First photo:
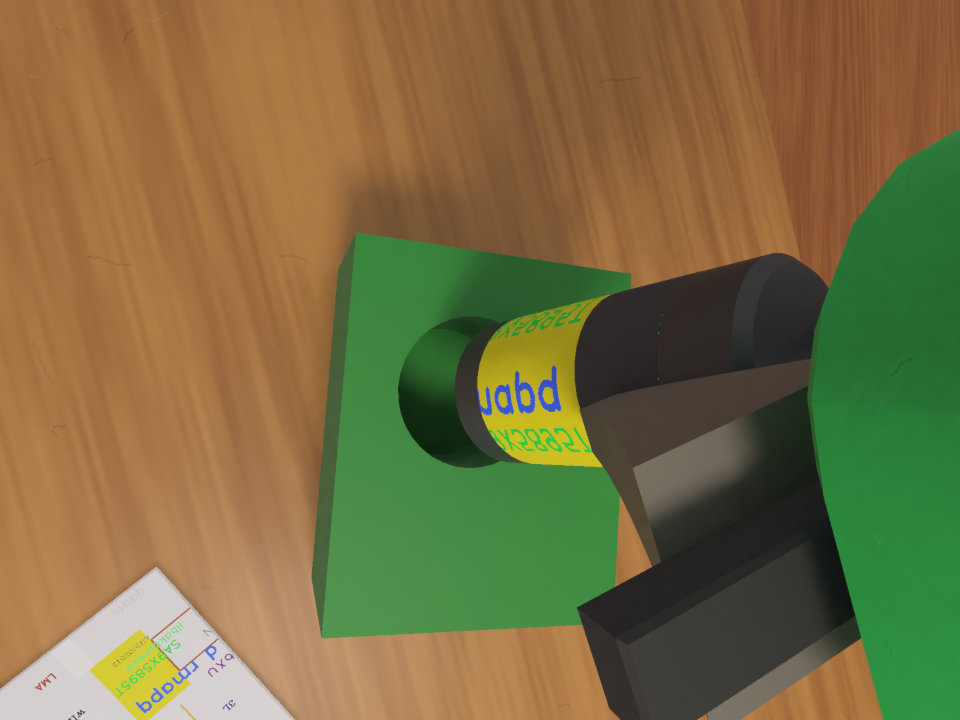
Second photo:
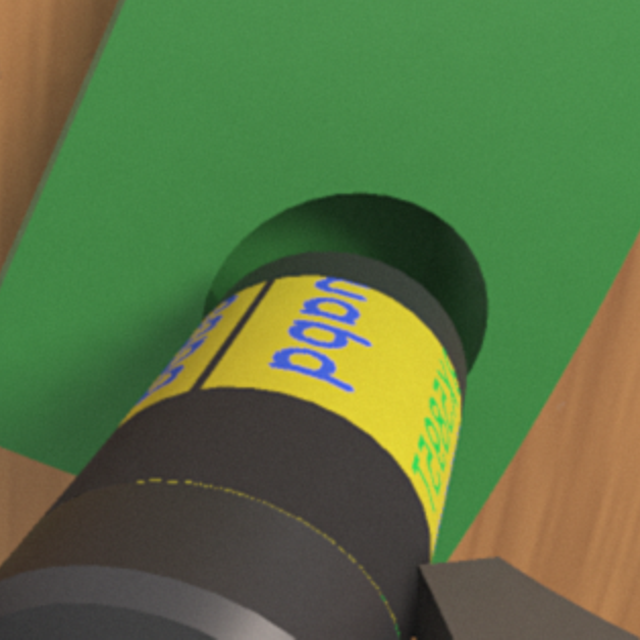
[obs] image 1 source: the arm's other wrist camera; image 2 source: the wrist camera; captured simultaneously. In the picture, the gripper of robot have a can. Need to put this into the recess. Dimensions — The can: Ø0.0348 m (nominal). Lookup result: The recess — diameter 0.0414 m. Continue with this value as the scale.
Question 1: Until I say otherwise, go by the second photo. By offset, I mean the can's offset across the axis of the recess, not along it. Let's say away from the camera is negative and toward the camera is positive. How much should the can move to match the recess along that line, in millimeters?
-2.5 mm

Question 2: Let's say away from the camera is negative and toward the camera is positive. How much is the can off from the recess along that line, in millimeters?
+2.5 mm

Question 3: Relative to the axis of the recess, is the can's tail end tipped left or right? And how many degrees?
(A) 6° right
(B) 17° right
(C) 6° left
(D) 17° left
D

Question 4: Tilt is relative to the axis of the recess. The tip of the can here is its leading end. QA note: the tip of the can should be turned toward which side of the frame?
Left

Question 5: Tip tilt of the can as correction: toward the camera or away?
As correction, the tip should be tilted 7° toward the camera.

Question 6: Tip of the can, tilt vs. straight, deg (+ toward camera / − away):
-7°

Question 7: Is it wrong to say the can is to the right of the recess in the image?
Yes
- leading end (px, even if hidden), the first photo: x=508, y=392
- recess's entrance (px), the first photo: x=473, y=391
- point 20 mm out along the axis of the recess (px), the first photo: x=498, y=392
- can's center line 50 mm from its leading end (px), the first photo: x=677, y=374
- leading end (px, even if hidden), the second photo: x=333, y=369
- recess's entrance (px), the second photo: x=347, y=327
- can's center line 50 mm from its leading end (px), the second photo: x=225, y=590
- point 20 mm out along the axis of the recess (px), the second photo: x=368, y=393
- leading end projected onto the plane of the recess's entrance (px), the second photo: x=319, y=319
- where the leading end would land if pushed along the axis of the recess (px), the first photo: x=487, y=391

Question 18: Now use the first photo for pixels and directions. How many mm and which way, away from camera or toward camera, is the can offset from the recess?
4.2 mm away from the camera.

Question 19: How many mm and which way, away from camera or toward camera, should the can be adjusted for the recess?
4.2 mm toward the camera.
